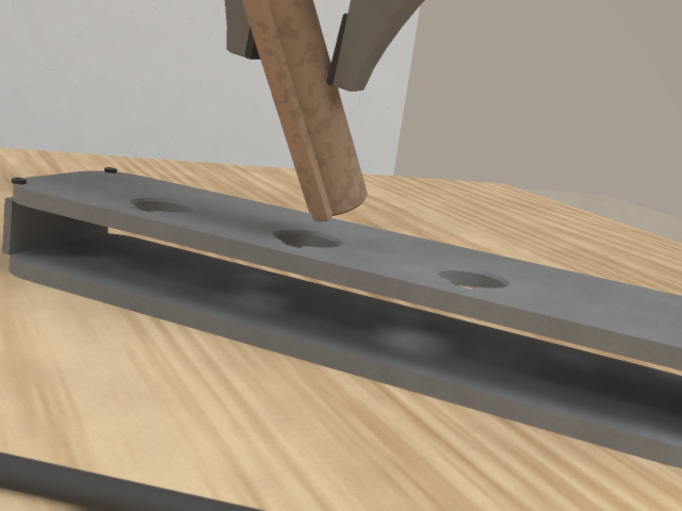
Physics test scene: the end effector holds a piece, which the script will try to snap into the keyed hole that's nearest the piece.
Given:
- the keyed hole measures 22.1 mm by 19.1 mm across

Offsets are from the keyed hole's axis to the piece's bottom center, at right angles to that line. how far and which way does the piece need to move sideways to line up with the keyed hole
7.8 mm left
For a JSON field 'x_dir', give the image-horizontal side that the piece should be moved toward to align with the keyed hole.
left
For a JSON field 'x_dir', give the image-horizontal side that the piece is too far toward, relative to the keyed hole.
right
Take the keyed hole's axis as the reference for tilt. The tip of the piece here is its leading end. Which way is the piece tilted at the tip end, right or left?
Right
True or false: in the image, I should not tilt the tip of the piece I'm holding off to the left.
False
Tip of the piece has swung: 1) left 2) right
2
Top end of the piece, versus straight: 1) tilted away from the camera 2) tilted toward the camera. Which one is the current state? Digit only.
2
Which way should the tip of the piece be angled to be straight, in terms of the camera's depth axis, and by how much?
Toward the camera, 13.1°
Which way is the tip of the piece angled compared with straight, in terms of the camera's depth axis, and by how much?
Away from the camera, 13.1°
